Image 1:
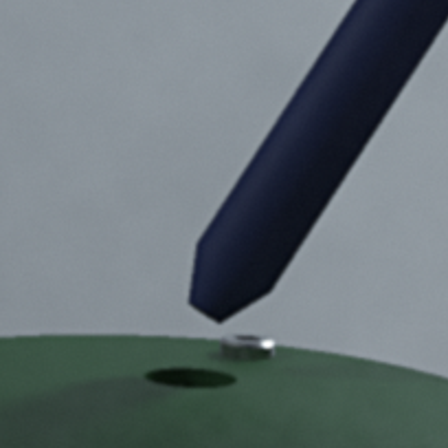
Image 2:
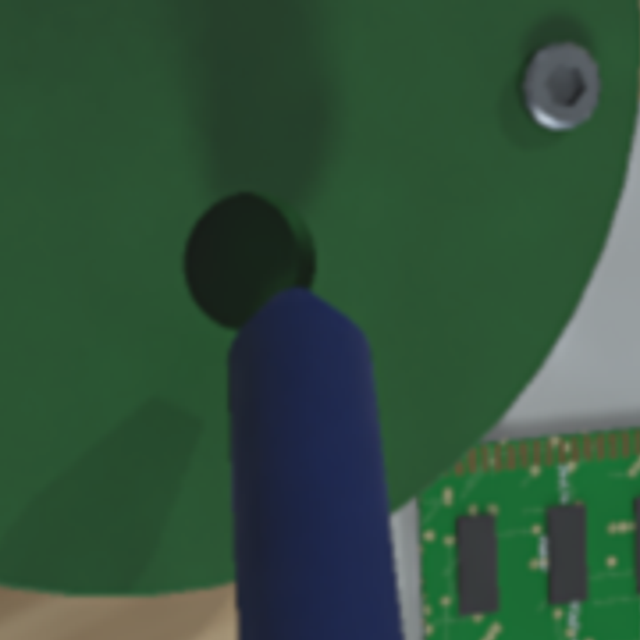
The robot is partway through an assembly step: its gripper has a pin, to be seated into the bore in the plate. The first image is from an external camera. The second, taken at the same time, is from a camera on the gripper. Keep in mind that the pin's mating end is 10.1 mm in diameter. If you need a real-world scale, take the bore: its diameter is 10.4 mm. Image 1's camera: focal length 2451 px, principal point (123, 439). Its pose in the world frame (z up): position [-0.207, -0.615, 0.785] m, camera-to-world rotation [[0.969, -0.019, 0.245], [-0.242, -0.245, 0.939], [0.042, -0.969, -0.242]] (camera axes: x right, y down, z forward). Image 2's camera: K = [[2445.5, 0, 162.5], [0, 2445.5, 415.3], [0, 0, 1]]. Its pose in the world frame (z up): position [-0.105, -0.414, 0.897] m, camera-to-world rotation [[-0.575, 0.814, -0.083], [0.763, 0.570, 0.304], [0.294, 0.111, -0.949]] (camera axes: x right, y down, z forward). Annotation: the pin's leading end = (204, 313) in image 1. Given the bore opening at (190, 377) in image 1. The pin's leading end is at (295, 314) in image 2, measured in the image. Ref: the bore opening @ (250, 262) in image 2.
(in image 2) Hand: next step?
Swing the pin's rear end 32.6 degrees up in the image and 10.7 degrees away from the camera, pivoting on its tip. Shift the pin 3.1 mm up in the image and 1.7 mm toward the camera. Then slide it straight in.
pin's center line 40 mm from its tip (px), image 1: (399, 13)
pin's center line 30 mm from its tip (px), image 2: (316, 589)
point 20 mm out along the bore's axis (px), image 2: (350, 278)
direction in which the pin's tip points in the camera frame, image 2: [0.00, -0.60, 0.80]
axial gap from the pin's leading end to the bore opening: 6.6 mm
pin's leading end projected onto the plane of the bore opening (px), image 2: (264, 307)
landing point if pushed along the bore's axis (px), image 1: (201, 371)
